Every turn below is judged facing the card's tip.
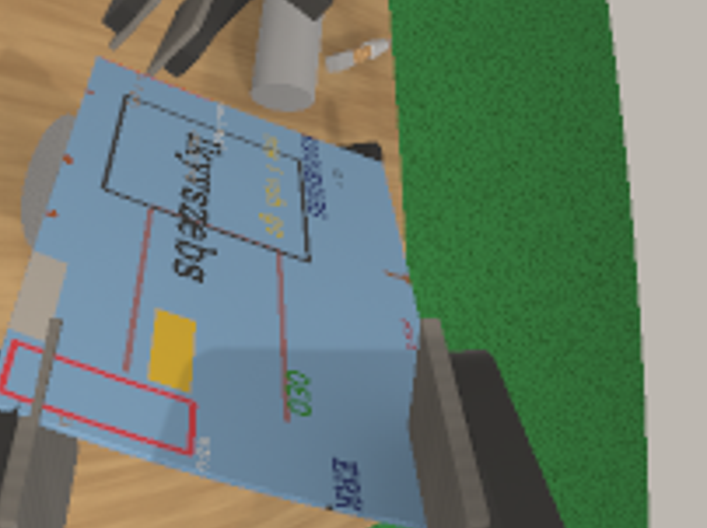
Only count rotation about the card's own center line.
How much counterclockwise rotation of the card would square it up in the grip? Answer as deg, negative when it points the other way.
-23
